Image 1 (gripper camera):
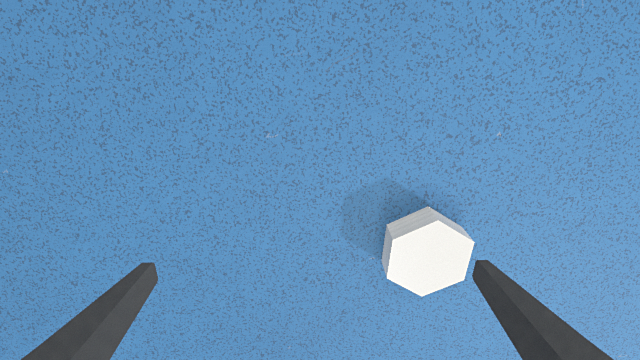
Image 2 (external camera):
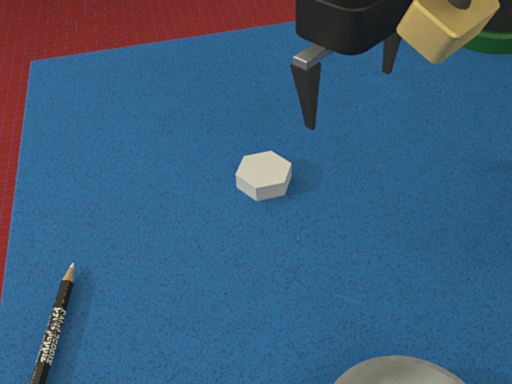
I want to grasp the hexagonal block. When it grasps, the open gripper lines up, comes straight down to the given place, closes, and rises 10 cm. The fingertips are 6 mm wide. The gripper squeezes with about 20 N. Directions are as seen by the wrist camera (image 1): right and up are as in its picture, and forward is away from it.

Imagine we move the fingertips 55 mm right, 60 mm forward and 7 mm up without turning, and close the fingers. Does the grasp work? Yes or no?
No

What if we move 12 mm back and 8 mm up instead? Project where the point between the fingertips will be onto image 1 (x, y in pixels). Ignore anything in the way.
(315, 249)

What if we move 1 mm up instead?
(316, 266)
